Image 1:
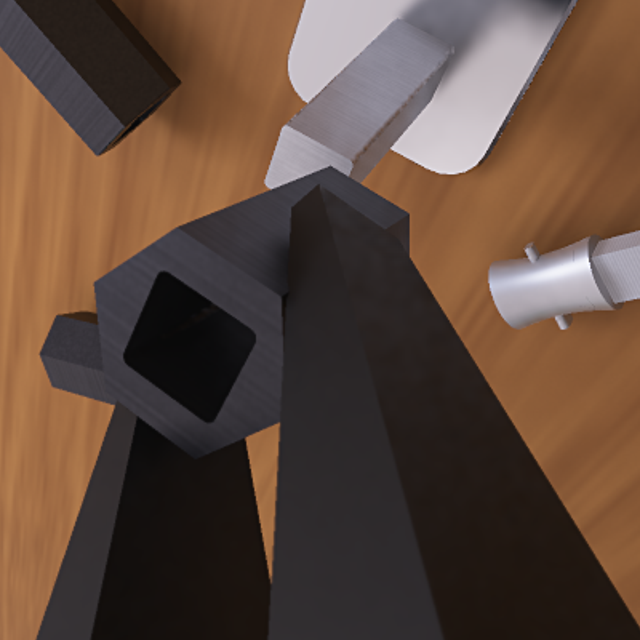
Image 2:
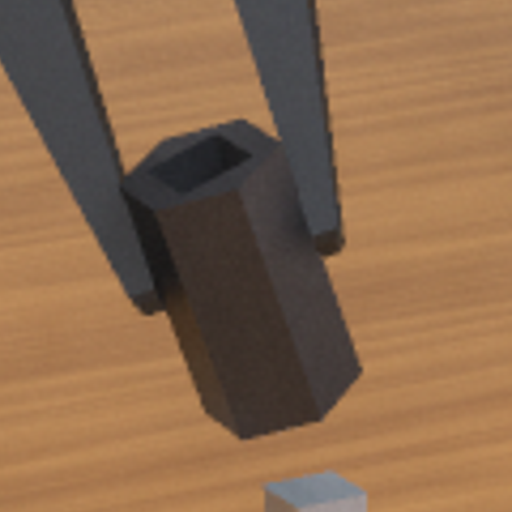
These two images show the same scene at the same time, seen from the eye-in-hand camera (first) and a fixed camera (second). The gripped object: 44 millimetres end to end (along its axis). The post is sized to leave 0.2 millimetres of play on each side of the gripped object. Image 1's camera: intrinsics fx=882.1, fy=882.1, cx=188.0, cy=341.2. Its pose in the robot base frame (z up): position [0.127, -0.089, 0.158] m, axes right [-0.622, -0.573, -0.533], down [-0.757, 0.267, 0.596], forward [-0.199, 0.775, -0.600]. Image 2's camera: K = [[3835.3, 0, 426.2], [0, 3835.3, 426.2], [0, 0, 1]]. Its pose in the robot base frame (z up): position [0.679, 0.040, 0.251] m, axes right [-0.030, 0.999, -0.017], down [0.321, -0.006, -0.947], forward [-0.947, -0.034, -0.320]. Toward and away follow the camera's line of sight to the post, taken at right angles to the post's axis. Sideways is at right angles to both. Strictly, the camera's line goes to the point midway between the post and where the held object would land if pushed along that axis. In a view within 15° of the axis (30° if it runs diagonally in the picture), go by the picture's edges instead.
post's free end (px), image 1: (306, 174)
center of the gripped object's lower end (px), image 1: (333, 255)
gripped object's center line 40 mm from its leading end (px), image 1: (202, 338)
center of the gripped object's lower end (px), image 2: (284, 393)
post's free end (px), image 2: (314, 489)
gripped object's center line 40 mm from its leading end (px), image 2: (206, 183)
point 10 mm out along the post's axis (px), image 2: (313, 429)
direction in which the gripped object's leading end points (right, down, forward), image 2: [0.28, 0.81, 0.52]
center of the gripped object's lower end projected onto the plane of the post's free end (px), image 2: (286, 468)
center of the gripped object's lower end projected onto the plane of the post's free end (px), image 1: (368, 212)
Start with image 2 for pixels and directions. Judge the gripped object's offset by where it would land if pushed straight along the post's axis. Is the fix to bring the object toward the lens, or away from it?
Toward the lens, 11 mm.
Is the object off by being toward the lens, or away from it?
Away from the lens, 11 mm.
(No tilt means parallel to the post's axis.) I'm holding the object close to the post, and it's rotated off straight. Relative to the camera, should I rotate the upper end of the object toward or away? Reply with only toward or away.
away
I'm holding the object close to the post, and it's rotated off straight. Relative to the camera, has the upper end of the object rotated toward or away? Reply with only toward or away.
toward
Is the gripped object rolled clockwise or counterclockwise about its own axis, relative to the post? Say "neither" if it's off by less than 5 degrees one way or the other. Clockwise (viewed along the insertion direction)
neither
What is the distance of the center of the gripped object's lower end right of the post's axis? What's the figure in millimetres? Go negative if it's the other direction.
-4
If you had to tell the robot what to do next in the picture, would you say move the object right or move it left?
I'd say move it right.
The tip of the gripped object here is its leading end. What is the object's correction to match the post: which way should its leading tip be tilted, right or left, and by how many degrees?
Left, 16 degrees
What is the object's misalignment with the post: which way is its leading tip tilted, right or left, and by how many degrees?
Right, 16 degrees
